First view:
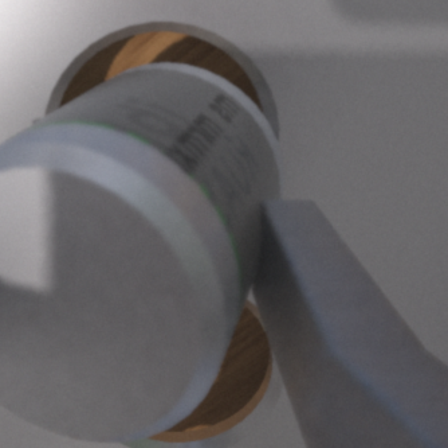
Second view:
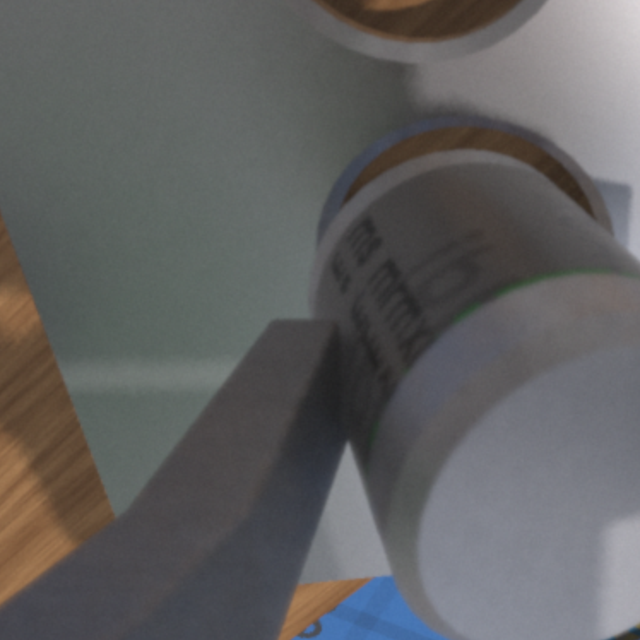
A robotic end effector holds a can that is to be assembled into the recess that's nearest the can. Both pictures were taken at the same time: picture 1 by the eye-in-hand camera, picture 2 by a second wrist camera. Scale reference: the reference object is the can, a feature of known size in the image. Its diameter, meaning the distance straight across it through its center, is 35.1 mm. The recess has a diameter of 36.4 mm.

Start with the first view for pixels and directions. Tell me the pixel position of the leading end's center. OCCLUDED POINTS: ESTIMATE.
(174, 168)
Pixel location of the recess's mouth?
(160, 139)
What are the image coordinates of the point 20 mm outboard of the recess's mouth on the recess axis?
(167, 184)
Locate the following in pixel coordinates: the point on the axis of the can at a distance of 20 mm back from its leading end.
(132, 217)
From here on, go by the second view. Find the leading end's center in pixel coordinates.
(448, 278)
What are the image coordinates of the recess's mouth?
(466, 260)
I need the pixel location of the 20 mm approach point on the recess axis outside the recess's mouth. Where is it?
(458, 335)
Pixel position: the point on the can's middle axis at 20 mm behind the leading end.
(501, 359)
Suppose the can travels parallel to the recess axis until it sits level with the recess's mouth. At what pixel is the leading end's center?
(453, 248)
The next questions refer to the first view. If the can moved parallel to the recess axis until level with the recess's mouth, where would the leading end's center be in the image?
(170, 149)
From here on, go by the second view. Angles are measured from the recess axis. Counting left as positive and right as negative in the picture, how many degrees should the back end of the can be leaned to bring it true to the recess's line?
20°
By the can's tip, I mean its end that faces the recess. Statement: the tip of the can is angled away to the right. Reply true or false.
false
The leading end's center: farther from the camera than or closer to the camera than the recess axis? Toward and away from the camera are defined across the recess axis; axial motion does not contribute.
closer
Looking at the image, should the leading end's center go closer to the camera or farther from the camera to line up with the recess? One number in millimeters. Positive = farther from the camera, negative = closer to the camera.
1.5
